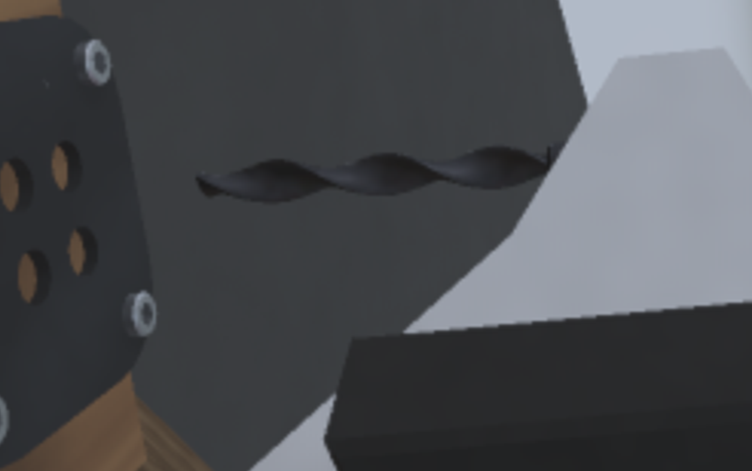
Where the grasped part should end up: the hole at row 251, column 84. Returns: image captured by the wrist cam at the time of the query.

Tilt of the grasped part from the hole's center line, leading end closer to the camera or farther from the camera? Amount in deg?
closer, 1°

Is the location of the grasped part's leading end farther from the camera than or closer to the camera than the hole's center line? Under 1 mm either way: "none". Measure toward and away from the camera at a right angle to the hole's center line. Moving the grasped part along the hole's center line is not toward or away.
farther

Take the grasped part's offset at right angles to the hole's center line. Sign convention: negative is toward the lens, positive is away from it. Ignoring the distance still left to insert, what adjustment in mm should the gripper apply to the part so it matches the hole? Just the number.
-9.8

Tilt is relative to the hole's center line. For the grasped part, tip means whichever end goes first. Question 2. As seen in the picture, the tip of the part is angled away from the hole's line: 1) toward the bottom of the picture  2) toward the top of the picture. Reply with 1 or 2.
2

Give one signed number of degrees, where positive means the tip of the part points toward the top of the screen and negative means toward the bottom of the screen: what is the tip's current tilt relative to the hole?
3

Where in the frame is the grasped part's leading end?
(205, 185)

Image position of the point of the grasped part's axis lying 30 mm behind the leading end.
(479, 168)

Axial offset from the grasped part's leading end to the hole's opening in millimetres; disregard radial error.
8.5 mm

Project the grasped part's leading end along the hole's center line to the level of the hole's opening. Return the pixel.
(128, 193)

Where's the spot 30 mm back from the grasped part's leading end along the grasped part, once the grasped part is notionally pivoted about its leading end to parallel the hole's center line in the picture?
(477, 155)
